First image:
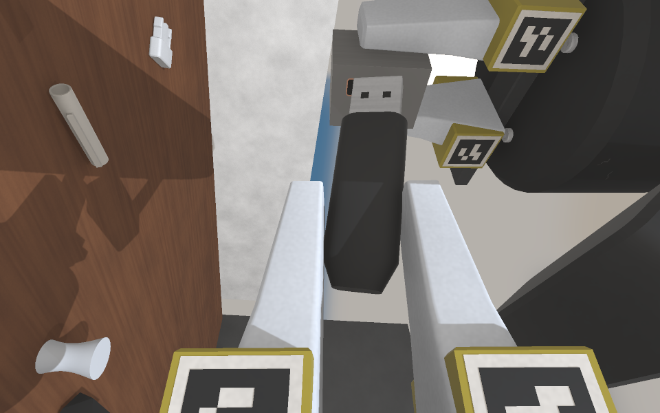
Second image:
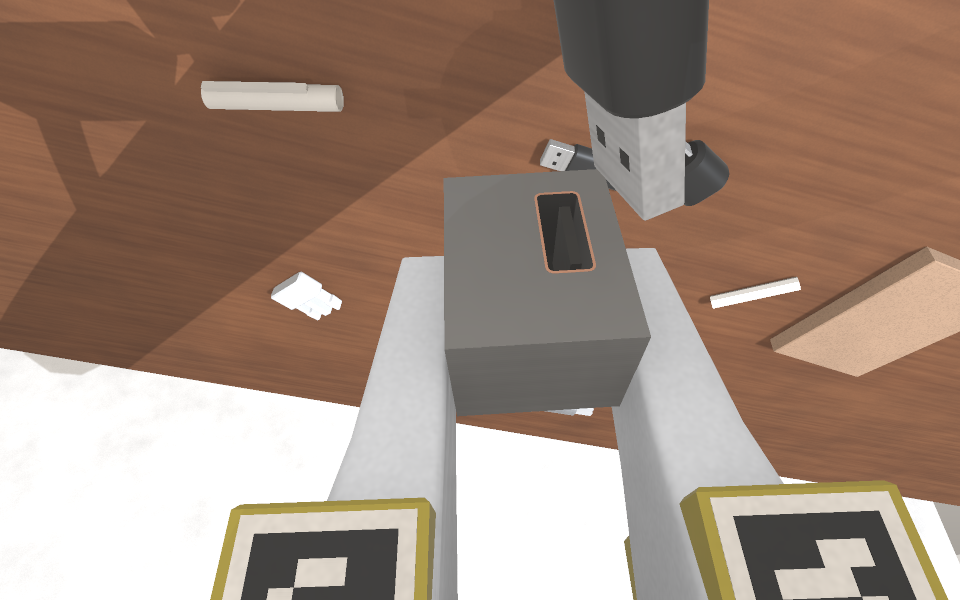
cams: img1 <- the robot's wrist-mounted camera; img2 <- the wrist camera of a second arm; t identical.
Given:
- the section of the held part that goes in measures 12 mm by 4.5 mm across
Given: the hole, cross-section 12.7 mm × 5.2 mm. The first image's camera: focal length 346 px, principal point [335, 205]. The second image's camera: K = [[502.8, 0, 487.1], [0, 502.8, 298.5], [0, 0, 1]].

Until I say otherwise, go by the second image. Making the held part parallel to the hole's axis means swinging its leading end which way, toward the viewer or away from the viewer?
Away
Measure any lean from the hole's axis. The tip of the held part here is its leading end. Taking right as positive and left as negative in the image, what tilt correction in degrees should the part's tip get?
-15°
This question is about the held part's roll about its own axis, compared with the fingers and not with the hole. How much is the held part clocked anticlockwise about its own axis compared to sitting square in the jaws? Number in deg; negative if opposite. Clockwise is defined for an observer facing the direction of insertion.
+12
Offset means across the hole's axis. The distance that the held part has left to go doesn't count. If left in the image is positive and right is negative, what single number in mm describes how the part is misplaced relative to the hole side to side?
-7.0 mm
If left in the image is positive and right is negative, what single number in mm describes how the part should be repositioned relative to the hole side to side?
+7.0 mm
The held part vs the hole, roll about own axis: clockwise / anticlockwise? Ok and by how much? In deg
Anticlockwise, 14°
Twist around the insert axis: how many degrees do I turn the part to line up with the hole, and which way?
14°, clockwise
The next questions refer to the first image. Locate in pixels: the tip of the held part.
[378, 82]
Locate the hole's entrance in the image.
[369, 88]
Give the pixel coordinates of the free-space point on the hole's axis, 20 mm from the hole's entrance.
[374, 139]
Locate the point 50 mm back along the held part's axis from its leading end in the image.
[357, 282]
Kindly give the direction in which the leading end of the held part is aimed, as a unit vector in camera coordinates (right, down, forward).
[0.13, -0.92, 0.36]
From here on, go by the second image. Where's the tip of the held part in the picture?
[636, 185]
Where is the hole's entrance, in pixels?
[563, 229]
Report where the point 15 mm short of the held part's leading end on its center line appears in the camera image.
[626, 45]
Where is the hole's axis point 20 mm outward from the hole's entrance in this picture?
[584, 72]
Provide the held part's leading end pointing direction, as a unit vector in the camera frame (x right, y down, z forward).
[0.26, 0.65, 0.71]
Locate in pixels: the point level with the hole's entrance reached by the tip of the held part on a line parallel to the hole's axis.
[623, 231]
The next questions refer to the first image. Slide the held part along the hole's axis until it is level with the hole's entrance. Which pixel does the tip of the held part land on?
[376, 65]
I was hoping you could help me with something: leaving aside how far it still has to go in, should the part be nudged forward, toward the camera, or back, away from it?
back
